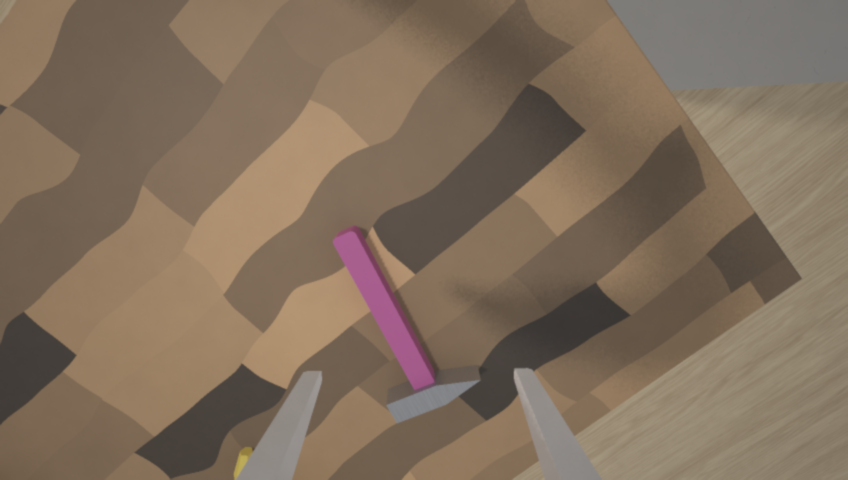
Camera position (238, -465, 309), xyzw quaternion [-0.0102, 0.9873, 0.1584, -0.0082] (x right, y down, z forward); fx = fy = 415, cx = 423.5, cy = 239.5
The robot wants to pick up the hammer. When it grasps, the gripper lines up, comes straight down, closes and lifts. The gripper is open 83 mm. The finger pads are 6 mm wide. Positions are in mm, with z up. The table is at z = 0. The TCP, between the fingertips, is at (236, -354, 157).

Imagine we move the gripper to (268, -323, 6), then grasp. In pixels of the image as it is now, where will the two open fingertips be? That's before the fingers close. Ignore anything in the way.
(325, 290) and (429, 289)

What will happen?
It swings in the fingers, since they grip too far from its center of mass.

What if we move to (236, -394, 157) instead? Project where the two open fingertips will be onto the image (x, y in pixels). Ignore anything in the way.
(316, 291) and (523, 289)

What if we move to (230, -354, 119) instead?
(348, 329) and (509, 328)

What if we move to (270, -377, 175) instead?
(215, 351) and (439, 349)

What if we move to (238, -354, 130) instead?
(328, 341) and (496, 339)
